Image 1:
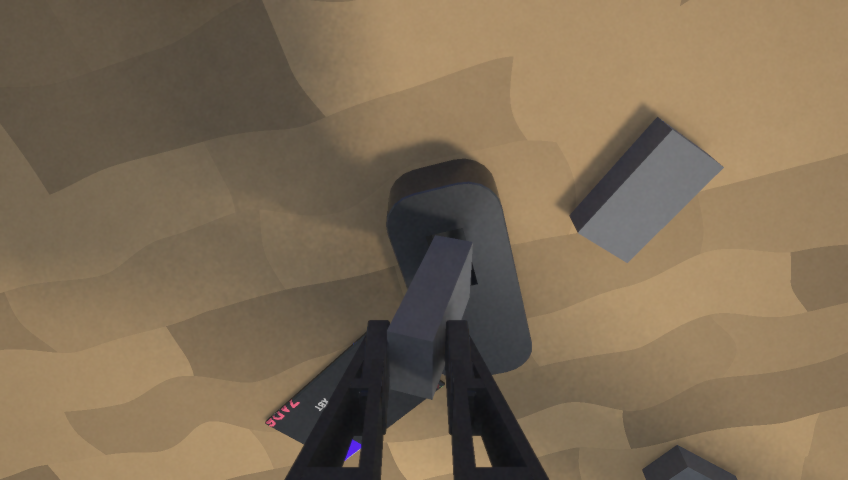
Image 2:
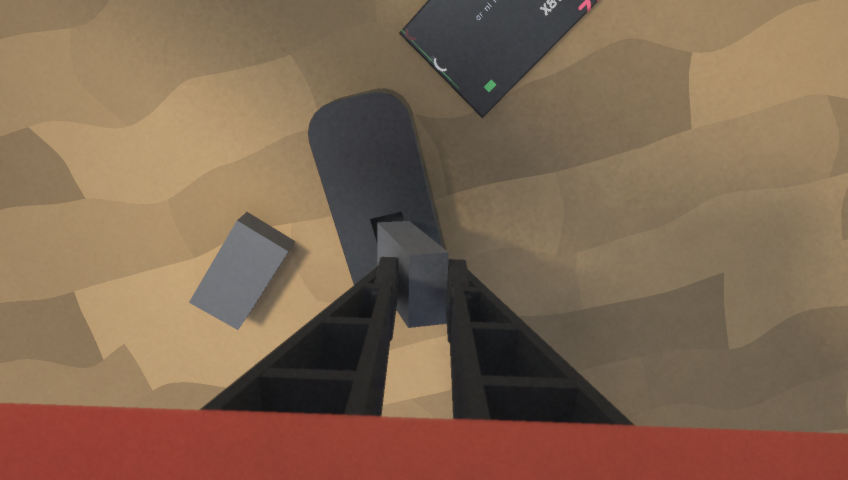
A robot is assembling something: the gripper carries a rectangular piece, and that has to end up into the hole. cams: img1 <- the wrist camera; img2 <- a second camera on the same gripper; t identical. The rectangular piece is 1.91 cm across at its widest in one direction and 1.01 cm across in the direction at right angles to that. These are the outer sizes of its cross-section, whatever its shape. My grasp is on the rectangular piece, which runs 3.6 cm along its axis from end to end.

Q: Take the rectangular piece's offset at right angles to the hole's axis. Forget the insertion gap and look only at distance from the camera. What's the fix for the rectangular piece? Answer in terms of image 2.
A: Move it toward the camera.
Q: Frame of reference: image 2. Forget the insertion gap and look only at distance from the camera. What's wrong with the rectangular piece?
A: Too far from the camera.
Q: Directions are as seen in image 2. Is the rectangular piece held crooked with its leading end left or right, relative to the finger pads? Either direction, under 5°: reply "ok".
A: left
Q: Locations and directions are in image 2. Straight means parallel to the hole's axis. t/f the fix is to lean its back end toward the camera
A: false
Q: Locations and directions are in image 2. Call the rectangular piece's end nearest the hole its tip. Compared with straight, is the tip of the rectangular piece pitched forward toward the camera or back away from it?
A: The tip is pitched back away from the camera.
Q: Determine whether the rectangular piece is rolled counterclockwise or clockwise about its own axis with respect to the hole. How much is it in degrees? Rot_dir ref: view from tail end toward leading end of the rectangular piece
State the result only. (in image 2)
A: clockwise, 16°
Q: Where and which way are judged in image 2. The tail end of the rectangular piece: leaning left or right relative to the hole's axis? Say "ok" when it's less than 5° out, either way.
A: right
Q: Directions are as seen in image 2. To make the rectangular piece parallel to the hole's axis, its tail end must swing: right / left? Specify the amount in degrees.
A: left, 17°
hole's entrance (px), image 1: [452, 261]
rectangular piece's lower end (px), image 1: [452, 267]
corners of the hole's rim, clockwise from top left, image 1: [425, 236], [462, 227], [478, 284], [442, 291]
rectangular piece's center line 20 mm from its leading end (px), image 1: [431, 317]
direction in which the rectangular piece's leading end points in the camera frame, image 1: [0.30, -0.57, 0.77]
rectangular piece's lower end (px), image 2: [393, 251]
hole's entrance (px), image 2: [393, 243]
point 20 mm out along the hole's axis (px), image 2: [389, 267]
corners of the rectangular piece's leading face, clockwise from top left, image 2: [377, 222], [409, 220], [408, 279], [377, 282]
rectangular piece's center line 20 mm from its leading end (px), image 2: [410, 271]
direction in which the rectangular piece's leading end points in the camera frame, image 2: [-0.30, -0.25, 0.92]
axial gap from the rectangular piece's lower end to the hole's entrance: 4 mm
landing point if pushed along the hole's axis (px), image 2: [394, 246]
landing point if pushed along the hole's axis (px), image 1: [452, 257]
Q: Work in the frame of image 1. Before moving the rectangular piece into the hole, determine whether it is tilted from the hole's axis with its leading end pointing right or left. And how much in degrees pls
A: right, 18°
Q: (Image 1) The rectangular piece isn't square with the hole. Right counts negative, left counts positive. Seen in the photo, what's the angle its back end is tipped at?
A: 18°
